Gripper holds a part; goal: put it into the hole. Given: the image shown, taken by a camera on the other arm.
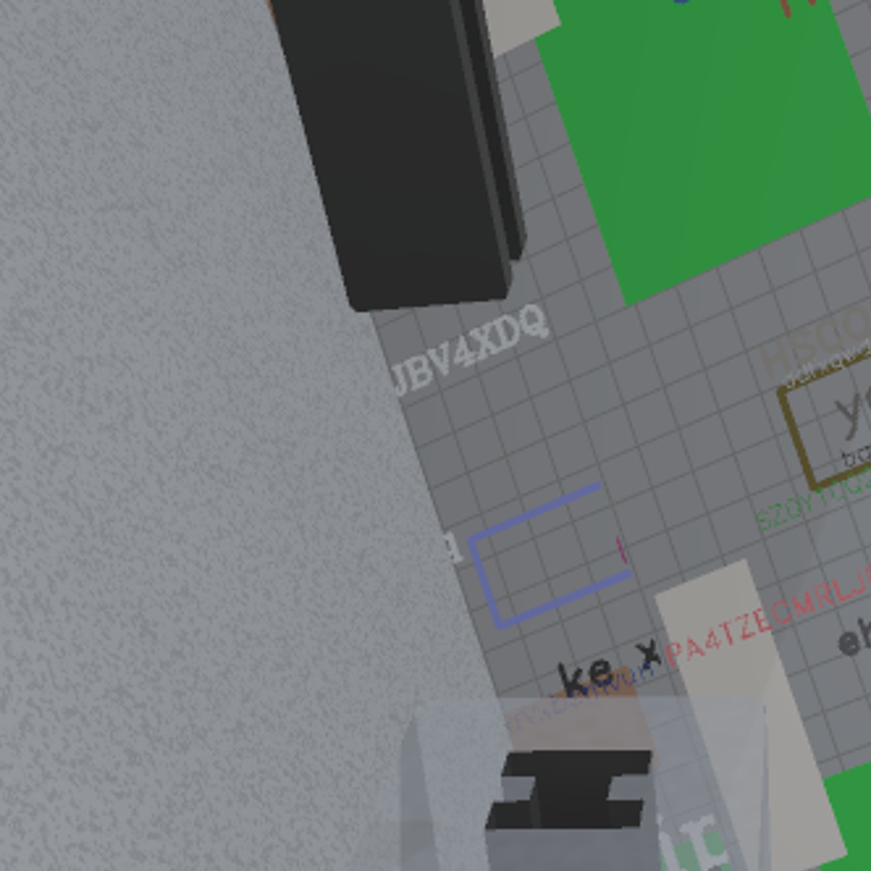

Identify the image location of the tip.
[443, 278]

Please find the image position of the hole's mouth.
[571, 788]

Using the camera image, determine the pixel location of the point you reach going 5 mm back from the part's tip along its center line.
[399, 82]

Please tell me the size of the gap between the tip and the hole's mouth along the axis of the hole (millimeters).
15

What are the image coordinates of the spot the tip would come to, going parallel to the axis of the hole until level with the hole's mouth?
[505, 765]

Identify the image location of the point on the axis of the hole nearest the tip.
[519, 291]

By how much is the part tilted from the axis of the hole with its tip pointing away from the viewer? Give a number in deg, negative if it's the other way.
5.0

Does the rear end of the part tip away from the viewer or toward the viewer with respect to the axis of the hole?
Toward

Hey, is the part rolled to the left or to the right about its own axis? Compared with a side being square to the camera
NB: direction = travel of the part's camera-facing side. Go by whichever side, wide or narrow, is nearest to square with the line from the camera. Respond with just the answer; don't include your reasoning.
Left

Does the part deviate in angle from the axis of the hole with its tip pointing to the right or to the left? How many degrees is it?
5.1° right

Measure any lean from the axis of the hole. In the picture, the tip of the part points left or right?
right

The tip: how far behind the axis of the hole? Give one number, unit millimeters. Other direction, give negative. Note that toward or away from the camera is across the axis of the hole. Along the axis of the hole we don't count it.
2

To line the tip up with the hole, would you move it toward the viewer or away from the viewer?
Toward
